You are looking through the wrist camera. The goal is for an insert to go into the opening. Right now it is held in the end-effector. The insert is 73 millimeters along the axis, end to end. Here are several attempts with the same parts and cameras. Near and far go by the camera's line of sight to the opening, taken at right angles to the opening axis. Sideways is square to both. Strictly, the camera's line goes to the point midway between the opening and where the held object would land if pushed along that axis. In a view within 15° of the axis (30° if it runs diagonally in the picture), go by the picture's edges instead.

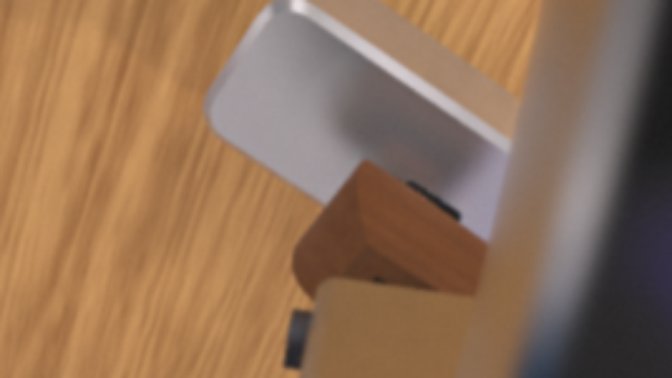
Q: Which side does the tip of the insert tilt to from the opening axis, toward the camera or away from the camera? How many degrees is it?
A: Away, 3°

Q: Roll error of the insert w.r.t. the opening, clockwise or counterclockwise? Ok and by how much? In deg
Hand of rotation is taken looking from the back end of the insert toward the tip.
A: Clockwise, 1°

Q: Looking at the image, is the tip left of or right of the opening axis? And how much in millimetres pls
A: Left, 3 mm

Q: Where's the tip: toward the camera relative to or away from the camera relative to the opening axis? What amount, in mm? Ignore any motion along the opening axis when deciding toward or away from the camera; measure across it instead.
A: Toward, 2 mm
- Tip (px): [410, 194]

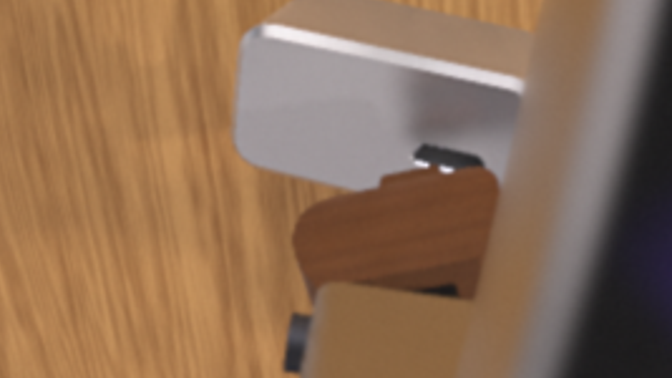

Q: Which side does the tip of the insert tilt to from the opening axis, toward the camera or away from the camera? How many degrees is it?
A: Away, 4°

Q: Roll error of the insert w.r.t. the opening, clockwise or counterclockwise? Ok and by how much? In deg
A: Counterclockwise, 23°

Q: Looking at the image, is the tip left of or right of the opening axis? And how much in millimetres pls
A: Left, 5 mm
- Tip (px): [410, 175]

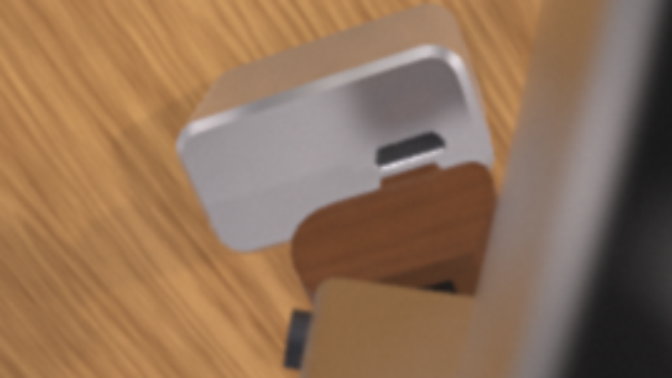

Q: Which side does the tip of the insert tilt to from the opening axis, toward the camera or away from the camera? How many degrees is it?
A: 0°

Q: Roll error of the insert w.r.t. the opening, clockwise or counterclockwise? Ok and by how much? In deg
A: 0°

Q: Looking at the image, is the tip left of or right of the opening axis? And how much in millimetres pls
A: 0 mm

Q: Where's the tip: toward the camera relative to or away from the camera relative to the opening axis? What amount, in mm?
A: 0 mm
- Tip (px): [410, 175]

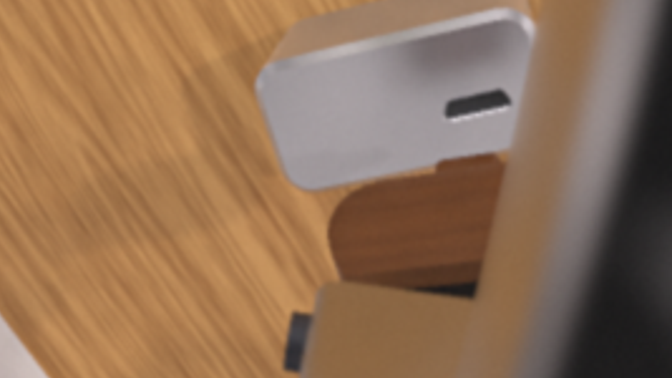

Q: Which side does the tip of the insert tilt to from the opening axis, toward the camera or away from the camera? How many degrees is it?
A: Toward, 1°

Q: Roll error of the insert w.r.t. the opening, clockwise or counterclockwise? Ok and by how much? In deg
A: Clockwise, 1°

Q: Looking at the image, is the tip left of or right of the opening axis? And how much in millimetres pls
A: Left, 2 mm

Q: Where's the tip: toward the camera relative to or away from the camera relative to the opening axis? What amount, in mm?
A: Away, 1 mm
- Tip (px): [467, 161]

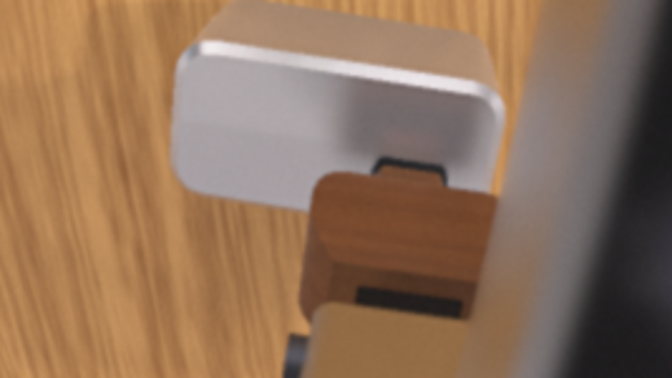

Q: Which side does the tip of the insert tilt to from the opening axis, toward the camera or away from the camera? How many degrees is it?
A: 0°

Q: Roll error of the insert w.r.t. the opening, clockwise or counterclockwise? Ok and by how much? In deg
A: 0°

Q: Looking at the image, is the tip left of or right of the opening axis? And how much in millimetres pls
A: 0 mm

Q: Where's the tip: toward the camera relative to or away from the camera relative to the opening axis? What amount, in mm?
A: 0 mm
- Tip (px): [410, 175]

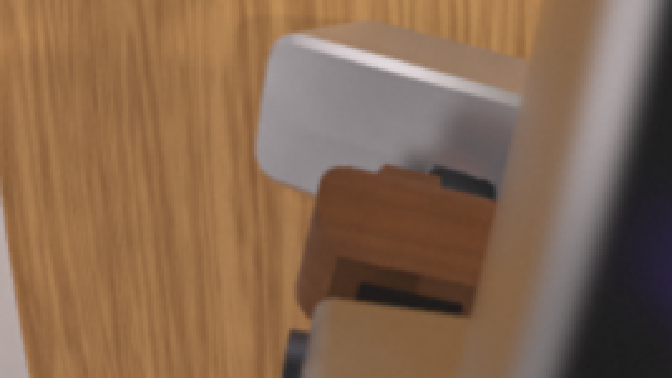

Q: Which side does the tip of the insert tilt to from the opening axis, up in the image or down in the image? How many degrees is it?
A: Up, 10°

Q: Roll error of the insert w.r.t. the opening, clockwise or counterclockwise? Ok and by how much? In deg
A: Clockwise, 5°

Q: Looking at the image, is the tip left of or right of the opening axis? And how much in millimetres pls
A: Left, 8 mm

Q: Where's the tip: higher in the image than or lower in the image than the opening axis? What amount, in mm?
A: Higher, 1 mm
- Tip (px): [410, 175]

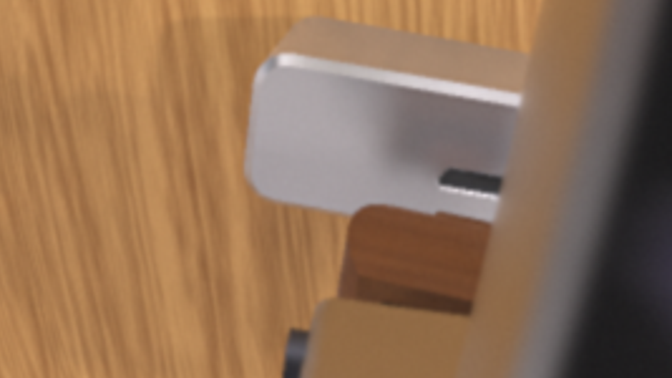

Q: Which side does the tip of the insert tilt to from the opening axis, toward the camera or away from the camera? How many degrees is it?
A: Away, 6°

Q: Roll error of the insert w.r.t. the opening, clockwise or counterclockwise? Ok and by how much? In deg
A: 0°

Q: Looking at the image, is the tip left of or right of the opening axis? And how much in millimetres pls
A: Left, 2 mm

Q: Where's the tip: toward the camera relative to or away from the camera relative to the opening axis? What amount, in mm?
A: Away, 4 mm
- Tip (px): [464, 222]

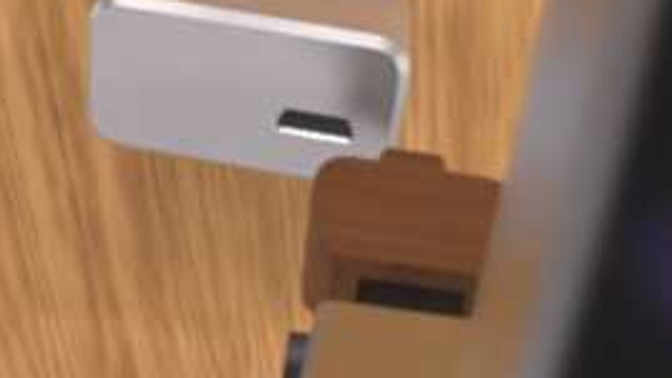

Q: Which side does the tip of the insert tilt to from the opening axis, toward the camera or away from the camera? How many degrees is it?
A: 0°

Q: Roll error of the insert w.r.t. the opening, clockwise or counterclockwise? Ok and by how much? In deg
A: Counterclockwise, 1°

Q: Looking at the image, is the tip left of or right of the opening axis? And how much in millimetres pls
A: Right, 18 mm

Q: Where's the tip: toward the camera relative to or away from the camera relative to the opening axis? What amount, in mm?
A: Away, 1 mm
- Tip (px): [413, 157]
